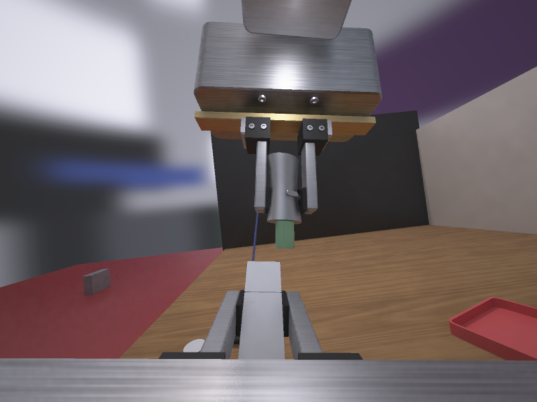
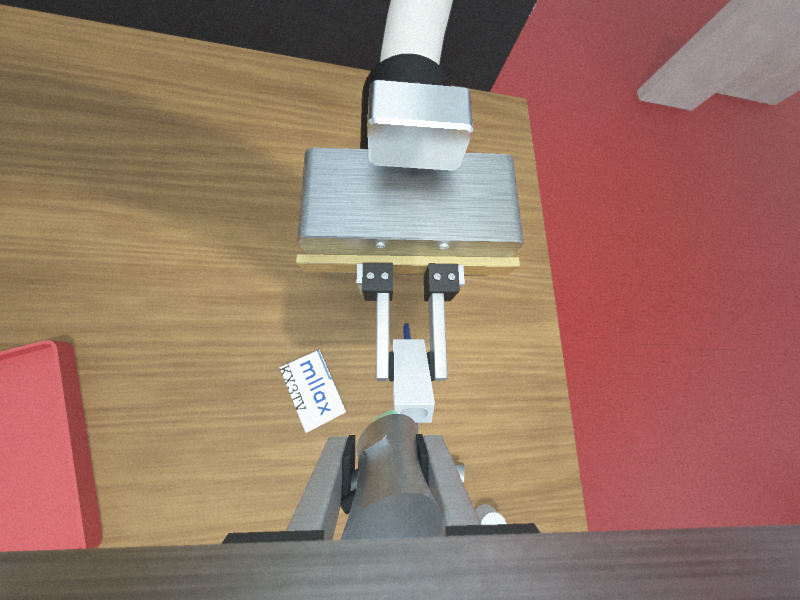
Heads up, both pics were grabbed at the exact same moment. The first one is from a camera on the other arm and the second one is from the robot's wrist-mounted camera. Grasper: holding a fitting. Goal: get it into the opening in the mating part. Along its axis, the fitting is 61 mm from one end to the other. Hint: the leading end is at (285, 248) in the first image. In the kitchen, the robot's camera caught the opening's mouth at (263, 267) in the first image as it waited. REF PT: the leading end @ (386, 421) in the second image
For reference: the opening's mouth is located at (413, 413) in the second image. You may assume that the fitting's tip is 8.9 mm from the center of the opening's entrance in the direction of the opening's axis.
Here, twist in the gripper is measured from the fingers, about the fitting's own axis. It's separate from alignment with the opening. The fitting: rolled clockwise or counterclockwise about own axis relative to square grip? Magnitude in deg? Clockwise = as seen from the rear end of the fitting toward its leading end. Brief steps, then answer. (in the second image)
Across its leading end, its midline runs from (374, 428) to (398, 414)
Square in the fingers, that would run from (373, 421) to (400, 421)
So it's rolled about 31° counterclockwise
Final answer: counterclockwise, 31°
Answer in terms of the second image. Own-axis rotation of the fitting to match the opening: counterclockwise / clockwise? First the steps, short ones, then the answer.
Across its leading end, its midline runs from (374, 428) to (398, 414)
Matched to the opening, that would run from (373, 421) to (400, 421)
So it's rolled about 31° counterclockwise
Final answer: clockwise
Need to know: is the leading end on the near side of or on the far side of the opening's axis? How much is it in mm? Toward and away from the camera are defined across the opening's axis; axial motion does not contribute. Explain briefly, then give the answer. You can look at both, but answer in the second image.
The second image: leading end at (386, 421), opening at (413, 413)
The first image: leading end at (285, 248), opening at (263, 267)
Let g be the gap along the axis, d the offset away from the second image's camera, and s the offset to the right in the second image
s ≈ -12.7 mm
In the second image it looks 2.1 mm out along the axis: 0.82 g + 0.57 d + 0.03 s = 2.1
In the first image it looks 11.5 mm out along the axis: 0.87 g - 0.49 d + 0.03 s = 11.5
Solving: g = 8.9 mm, d = -8.4 mm
Final answer: near side, 8.4 mm
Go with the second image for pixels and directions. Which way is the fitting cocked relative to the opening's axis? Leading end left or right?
left
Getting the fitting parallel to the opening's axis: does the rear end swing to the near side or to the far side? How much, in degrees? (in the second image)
far side, 33°
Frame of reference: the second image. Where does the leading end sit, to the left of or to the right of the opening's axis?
left
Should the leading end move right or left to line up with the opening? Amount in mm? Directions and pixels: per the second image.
right, 12.7 mm
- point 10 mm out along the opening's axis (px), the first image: (263, 253)
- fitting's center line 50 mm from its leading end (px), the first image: (283, 174)
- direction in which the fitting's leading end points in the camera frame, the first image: [0.00, 0.97, -0.26]
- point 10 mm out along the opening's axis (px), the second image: (415, 433)
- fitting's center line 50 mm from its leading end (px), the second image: (389, 501)
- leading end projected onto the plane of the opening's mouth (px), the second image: (386, 404)
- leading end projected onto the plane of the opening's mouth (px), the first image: (286, 261)
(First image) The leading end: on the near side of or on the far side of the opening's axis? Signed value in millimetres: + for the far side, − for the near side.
-6.8
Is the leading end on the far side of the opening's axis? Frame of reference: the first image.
no
